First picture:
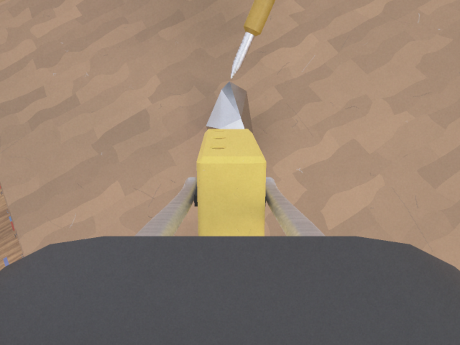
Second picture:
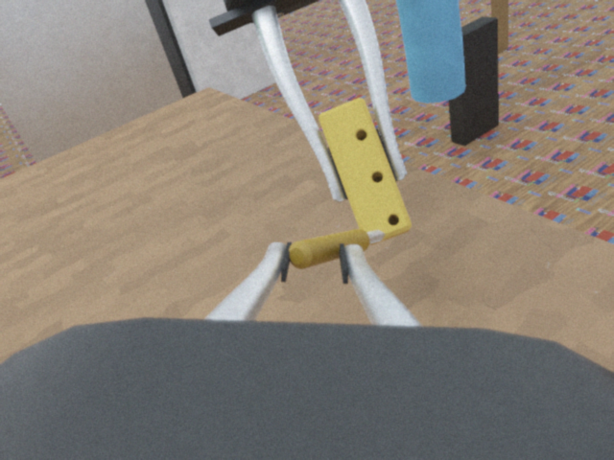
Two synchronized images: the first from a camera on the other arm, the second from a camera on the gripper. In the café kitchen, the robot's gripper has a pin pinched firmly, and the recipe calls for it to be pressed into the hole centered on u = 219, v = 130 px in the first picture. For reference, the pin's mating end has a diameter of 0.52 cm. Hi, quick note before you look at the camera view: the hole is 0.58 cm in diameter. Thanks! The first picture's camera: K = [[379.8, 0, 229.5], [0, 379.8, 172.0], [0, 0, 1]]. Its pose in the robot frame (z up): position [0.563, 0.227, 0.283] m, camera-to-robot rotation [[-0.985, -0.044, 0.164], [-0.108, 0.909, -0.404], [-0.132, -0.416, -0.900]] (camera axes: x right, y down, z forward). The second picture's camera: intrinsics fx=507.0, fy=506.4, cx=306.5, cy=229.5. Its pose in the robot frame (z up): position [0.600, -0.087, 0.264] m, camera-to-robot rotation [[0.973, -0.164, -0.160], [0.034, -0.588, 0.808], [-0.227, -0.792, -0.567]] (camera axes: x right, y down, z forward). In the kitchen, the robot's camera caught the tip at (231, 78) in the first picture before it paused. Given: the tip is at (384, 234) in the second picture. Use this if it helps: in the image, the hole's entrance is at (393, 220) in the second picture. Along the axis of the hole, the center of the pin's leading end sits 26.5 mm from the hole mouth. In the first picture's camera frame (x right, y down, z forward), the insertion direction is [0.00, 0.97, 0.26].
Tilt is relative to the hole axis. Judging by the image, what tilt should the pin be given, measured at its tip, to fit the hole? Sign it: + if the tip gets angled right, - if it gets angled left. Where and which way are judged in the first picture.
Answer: 23.9°

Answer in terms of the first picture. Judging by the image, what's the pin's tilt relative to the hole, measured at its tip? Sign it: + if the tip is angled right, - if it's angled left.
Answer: -23.9°

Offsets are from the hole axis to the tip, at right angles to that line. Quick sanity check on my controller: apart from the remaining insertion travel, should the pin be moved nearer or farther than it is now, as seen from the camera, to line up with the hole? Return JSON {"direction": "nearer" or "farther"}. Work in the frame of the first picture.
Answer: {"direction": "nearer"}

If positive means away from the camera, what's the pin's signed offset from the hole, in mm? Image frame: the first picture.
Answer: +6 mm

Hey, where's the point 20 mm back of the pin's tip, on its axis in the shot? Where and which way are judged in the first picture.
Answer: (246, 42)

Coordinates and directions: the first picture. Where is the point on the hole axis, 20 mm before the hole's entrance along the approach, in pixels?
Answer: (218, 91)

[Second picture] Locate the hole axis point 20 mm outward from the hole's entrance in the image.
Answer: (393, 217)

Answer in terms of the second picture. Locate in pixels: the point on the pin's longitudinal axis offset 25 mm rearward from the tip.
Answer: (360, 240)

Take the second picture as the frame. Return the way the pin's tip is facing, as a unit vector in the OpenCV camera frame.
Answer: [0.53, -0.09, 0.84]

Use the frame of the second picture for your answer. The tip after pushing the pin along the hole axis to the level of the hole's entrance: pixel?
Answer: (385, 235)

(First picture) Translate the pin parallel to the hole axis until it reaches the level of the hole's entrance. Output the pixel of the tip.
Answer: (231, 128)
